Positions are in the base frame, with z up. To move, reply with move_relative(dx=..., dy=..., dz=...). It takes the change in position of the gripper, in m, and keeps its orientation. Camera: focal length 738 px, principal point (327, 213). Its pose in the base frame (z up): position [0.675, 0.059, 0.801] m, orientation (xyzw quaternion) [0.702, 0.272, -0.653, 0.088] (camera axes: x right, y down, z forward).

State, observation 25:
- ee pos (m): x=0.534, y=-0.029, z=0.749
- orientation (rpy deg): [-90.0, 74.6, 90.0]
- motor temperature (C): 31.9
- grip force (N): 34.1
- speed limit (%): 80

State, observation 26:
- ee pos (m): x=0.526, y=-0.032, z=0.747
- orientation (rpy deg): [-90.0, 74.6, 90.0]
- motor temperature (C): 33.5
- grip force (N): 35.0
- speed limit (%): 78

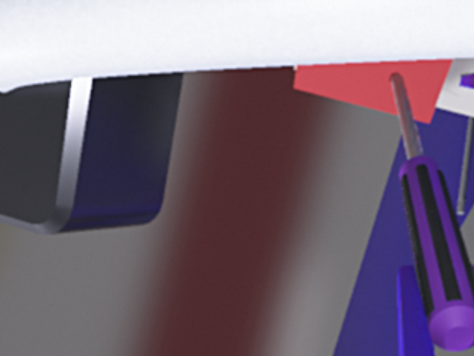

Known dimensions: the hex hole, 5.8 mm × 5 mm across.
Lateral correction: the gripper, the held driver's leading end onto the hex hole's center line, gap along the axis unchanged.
move_relative(dx=0.000, dy=-0.002, dz=-0.001)

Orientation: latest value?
[-90.0, 74.6, 90.0]
